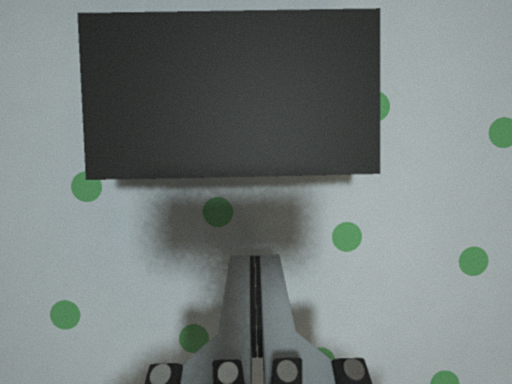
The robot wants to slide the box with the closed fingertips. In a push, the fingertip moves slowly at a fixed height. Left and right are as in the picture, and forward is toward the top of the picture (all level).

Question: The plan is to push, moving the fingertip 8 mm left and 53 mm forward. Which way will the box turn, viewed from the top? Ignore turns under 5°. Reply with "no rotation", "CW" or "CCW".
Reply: no rotation
